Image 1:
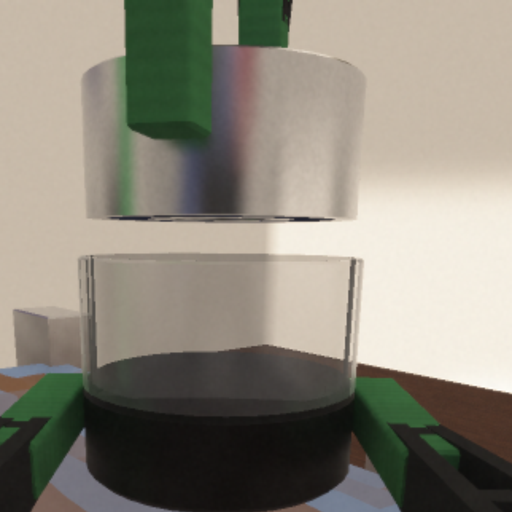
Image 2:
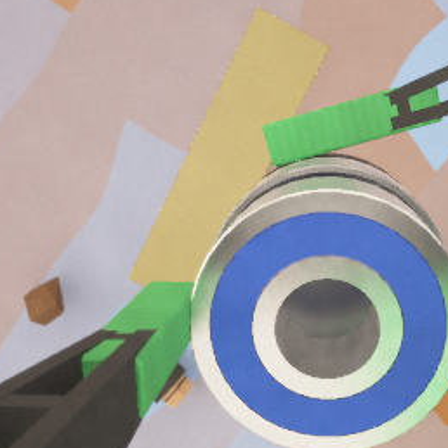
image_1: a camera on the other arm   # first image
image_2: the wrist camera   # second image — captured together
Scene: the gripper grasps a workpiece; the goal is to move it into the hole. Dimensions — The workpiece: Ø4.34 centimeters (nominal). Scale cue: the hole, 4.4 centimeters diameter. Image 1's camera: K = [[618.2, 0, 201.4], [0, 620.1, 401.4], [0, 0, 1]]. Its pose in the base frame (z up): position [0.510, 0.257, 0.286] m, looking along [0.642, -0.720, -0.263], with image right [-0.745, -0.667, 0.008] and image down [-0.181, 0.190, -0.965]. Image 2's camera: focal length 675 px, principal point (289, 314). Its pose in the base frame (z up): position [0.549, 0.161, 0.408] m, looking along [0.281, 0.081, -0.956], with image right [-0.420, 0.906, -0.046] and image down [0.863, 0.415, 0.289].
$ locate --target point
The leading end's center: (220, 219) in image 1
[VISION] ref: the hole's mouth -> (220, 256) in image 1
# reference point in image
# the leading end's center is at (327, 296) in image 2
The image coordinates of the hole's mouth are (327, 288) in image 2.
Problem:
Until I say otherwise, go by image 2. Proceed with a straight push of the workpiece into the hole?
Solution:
Yes. It's lined up and straight, so slide it straight in.
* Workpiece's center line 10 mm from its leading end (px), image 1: (221, 153)
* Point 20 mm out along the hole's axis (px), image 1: (222, 125)
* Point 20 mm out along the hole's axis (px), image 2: (327, 319)
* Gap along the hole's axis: 5.9 mm
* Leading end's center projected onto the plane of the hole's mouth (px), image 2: (327, 288)
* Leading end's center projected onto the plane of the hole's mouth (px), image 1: (220, 256)
